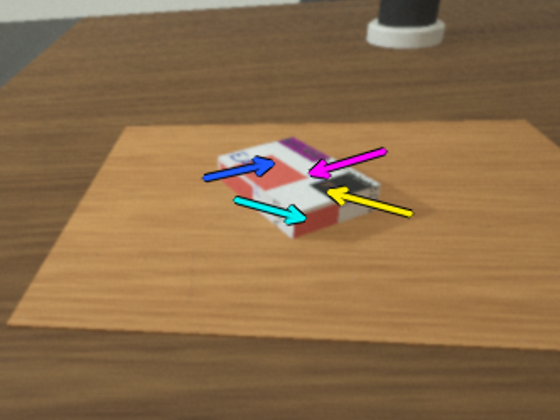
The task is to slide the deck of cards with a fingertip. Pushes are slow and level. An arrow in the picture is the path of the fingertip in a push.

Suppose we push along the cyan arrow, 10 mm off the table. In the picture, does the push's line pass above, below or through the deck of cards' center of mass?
Below it

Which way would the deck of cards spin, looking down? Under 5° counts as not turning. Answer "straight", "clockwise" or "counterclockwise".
counterclockwise
